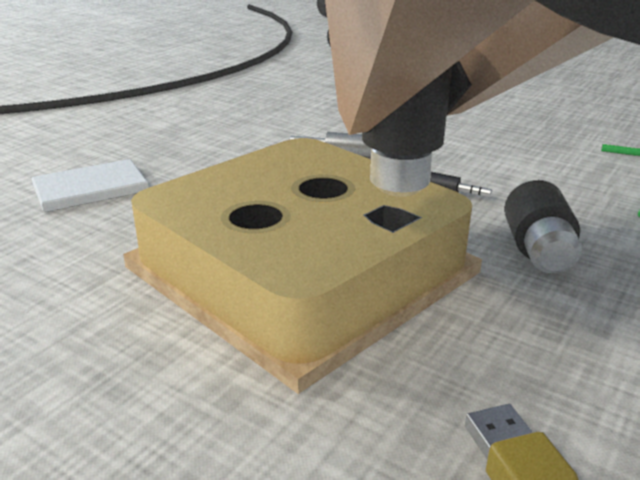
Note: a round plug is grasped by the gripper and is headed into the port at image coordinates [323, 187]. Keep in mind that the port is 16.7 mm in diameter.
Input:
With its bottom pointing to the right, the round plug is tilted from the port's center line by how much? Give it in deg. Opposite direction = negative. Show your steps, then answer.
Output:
Bottom at (399, 187)
20 mm back along its center line: (404, 117)
If it were straight, that would be at (404, 117)
The difference has a component of 0.0 px to the left
At about 3.86 px/mm, that's 0.0 / 3.86 = 0.0 mm
Its top leans asin(0.0 / 20) = 0° that way
So: 0
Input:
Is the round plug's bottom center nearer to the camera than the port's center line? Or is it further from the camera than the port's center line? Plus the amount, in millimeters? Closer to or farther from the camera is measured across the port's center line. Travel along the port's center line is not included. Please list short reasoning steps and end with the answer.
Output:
Bottom at (399, 187), port at (323, 187)
Gap along the axis ≈ 17.0 mm
Pushed straight in, it lands at (395, 240)
Its miss has a component of 50.3 px nearer to the camera
Scale that way ≈ 1.49 px/mm
Offset = 50.3 / 1.49 = 33.8 mm
So: 33.8 mm nearer
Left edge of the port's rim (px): (298, 187)
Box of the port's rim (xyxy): [298, 177, 348, 198]
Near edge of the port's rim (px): (321, 199)
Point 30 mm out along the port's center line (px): (323, 100)
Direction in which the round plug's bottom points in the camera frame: [0.00, 0.87, 0.50]
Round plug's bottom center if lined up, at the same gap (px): (323, 139)
